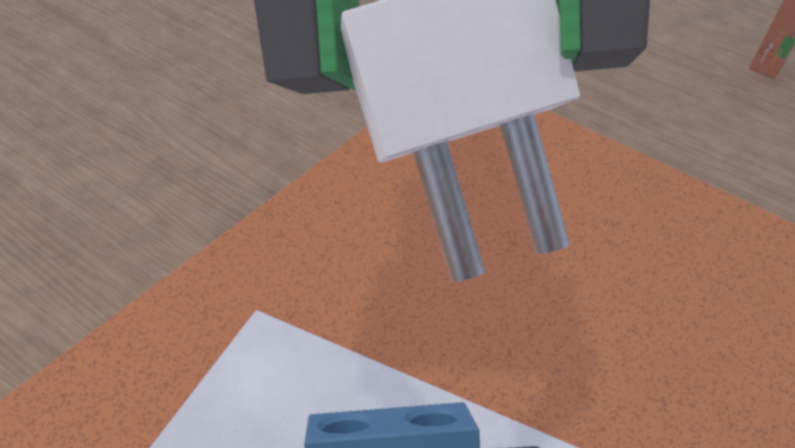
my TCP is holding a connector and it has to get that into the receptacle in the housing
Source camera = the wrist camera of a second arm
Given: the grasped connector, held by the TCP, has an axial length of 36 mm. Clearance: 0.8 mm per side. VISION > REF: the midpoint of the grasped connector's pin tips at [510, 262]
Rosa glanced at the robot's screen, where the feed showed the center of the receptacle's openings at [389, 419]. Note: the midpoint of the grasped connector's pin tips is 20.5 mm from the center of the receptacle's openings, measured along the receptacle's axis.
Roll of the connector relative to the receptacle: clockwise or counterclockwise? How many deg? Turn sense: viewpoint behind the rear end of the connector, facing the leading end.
Counterclockwise, 1.4 degrees
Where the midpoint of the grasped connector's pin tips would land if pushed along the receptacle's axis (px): [515, 408]

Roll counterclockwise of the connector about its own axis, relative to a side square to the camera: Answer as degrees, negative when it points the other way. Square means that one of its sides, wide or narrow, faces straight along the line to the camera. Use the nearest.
12.5

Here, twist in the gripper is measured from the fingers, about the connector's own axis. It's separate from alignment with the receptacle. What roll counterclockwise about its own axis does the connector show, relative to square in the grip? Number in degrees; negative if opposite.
15.9

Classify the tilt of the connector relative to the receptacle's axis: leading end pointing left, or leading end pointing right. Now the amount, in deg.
Right, 13.9 degrees
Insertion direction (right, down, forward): [0.06, 0.99, 0.15]
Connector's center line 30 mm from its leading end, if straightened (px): [502, 30]
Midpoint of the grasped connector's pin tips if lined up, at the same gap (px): [380, 271]

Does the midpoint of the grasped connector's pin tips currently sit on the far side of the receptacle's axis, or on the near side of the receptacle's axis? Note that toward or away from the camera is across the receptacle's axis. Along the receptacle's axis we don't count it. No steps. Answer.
Far side

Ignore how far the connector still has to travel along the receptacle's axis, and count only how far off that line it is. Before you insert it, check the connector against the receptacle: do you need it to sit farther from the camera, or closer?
Closer

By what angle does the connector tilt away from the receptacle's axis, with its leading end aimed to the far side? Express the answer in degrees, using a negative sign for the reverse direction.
1.3
